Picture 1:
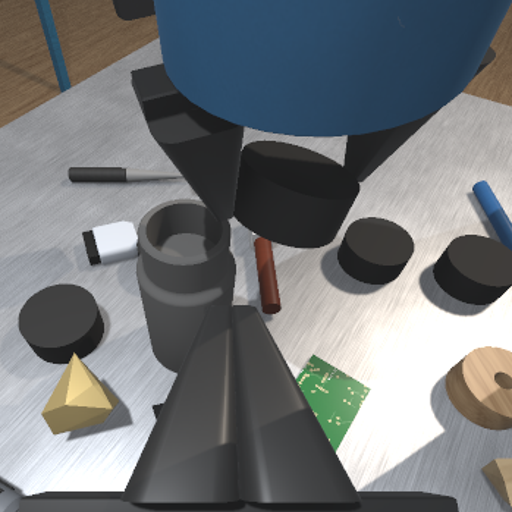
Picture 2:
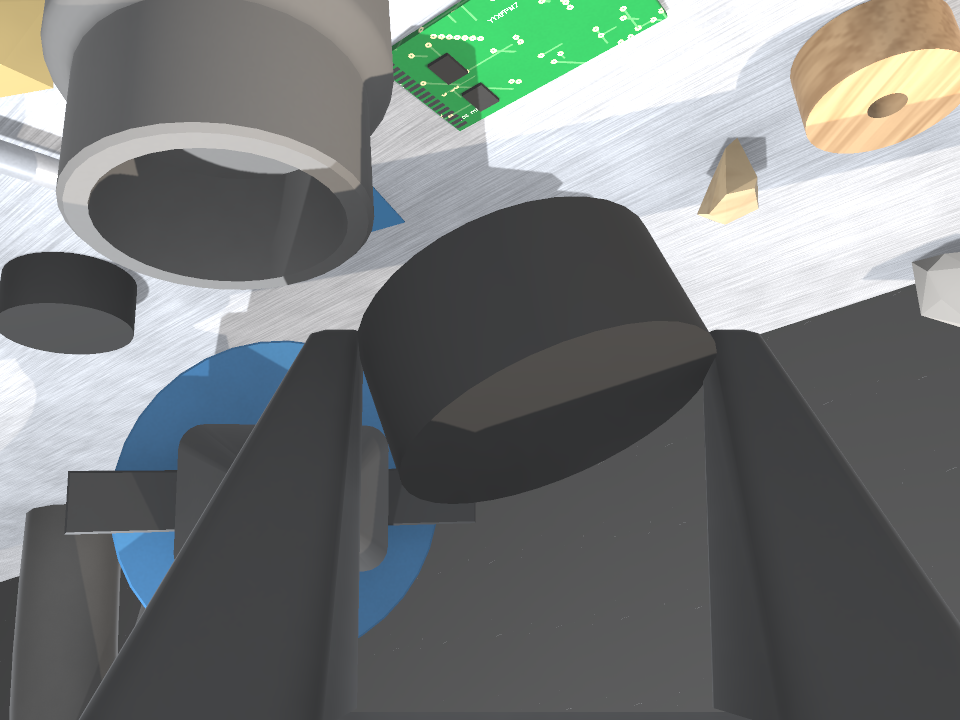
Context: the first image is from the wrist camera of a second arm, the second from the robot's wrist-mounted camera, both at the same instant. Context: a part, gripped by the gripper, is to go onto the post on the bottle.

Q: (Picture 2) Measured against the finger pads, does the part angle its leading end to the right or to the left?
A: left
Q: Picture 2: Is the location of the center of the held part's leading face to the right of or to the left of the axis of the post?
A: right
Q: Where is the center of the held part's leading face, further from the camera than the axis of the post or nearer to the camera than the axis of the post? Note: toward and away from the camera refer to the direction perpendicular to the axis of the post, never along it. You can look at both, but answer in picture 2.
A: further
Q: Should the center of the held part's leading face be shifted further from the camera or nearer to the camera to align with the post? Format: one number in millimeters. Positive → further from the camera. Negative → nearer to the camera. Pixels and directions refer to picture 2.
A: -9.1
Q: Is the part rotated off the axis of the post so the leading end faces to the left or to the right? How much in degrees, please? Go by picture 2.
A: left, 14°
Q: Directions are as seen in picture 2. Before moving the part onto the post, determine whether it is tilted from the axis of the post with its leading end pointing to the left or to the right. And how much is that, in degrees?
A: left, 14°
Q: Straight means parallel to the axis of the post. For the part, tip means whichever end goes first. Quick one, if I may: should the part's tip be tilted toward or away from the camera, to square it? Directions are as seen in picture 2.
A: Toward
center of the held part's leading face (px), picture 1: [282, 215]
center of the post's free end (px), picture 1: [184, 228]
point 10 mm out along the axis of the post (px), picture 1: [183, 209]
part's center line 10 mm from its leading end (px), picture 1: [291, 191]
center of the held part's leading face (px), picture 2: [506, 306]
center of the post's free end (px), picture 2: [223, 224]
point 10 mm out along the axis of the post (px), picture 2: [221, 294]
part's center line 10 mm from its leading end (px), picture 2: [534, 365]
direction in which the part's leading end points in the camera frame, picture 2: [-0.35, -0.82, 0.46]
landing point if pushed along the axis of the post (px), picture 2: [500, 251]
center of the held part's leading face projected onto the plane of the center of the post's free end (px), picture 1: [278, 232]
